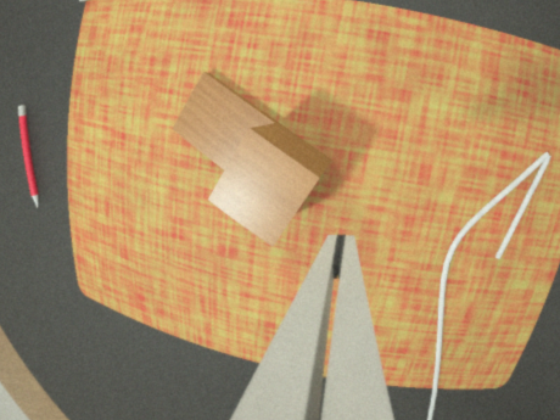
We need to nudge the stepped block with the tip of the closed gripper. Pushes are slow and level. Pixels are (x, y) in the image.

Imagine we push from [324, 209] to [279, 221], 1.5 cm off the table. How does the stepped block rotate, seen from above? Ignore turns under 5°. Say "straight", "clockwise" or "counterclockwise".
clockwise
